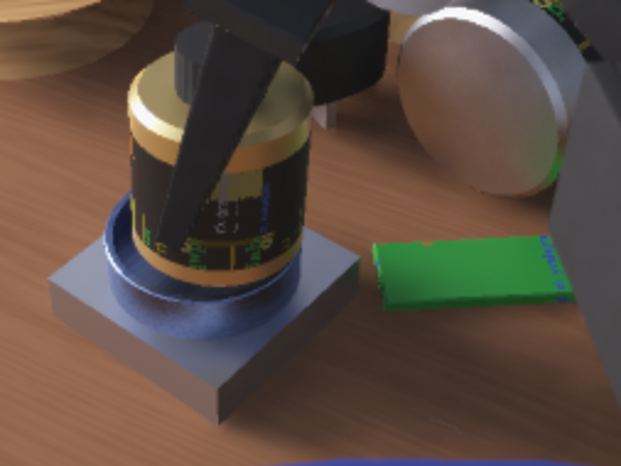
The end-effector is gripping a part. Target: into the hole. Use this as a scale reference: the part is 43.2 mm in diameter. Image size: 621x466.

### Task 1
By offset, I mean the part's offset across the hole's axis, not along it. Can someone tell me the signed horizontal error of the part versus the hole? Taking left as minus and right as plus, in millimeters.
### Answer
+3.8 mm

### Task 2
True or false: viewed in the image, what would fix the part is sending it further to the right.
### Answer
False

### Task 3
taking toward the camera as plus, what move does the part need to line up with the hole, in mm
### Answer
-6.2 mm

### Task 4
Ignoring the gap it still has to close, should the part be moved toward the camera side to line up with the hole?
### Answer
No

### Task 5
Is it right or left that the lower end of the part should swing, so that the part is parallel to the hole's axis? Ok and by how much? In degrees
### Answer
Right, 2°

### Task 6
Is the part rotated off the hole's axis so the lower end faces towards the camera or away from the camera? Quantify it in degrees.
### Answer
Towards, 4°

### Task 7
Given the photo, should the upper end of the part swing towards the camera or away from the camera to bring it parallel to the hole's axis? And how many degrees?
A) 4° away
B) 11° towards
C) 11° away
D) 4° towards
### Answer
D
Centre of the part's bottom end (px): (217,235)
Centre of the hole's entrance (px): (202,230)
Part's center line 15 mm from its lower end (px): (218,188)
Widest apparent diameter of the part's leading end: 154 px
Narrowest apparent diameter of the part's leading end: 97 px
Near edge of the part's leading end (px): (219,286)
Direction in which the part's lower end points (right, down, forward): [0.02, 0.79, 0.62]
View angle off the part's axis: 51°
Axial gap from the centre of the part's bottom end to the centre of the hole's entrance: 0.40 cm
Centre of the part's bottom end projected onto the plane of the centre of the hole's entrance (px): (217,246)
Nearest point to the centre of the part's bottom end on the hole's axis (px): (202,219)
